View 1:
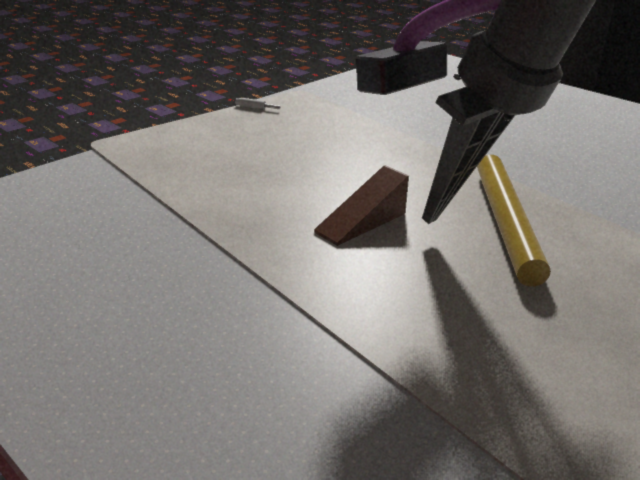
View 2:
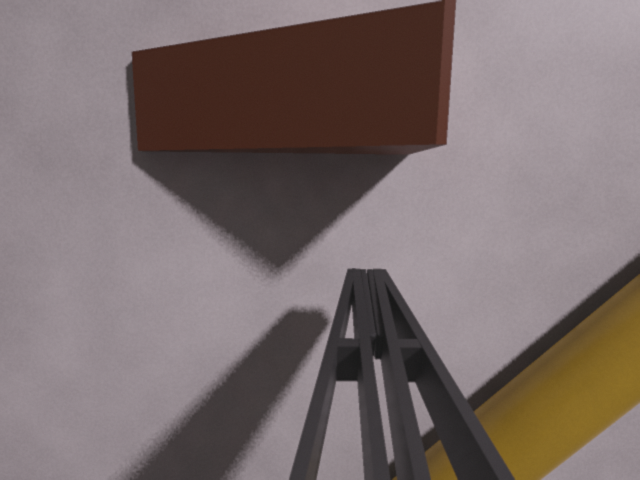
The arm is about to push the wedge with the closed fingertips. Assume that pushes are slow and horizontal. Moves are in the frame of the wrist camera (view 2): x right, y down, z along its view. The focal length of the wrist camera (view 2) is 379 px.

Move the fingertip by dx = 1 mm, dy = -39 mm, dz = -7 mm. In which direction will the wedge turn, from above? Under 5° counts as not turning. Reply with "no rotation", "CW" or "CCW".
CCW

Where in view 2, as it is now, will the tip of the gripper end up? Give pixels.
[373, 116]

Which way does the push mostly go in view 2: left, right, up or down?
up

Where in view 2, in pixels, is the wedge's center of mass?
[311, 97]

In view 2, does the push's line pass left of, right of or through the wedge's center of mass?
Right of it

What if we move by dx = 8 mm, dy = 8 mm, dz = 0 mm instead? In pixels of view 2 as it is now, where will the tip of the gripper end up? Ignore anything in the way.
[398, 310]

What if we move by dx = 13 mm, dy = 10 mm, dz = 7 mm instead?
[410, 312]
